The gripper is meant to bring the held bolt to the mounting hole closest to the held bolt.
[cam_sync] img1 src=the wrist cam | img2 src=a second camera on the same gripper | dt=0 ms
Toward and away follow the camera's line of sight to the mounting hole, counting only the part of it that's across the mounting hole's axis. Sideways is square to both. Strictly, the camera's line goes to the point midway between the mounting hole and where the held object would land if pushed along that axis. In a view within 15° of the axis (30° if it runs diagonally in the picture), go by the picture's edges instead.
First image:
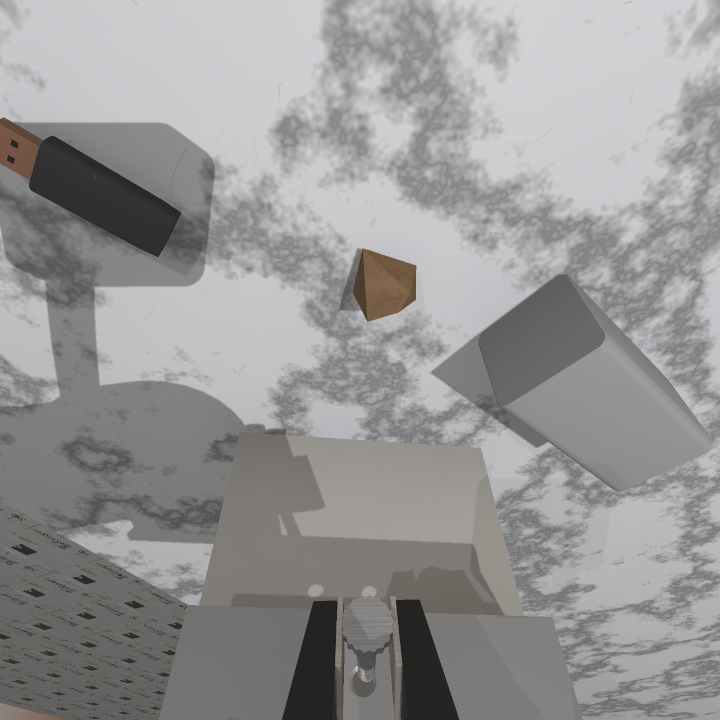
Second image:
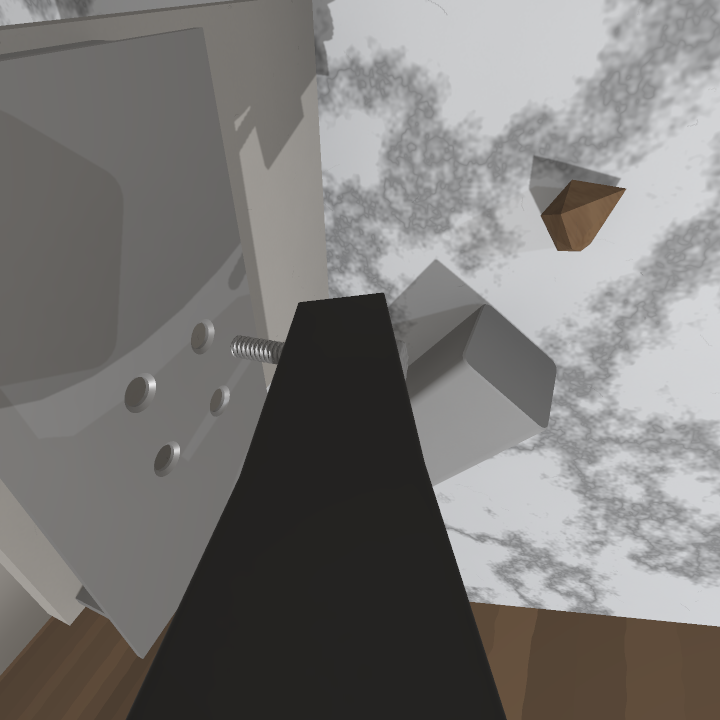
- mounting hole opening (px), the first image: [362, 680]
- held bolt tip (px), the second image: [237, 346]
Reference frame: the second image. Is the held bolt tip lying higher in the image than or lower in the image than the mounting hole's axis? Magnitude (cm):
lower, 0.01 cm
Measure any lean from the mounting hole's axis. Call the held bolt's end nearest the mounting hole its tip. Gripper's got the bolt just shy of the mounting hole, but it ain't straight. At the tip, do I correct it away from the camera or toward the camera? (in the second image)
Toward
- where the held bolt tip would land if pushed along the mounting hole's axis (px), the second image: [202, 337]
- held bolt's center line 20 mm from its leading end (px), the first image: [366, 647]
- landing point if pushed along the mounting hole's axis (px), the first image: [362, 681]
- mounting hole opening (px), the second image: [203, 336]
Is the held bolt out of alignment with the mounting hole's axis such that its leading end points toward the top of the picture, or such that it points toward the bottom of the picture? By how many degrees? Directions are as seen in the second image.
down, 5°
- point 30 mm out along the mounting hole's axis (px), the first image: [377, 645]
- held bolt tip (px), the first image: [366, 672]
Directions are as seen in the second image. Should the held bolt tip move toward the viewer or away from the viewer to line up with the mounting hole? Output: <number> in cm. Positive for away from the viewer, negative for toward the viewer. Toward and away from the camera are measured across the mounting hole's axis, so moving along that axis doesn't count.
0.03
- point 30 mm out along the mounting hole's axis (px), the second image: [324, 369]
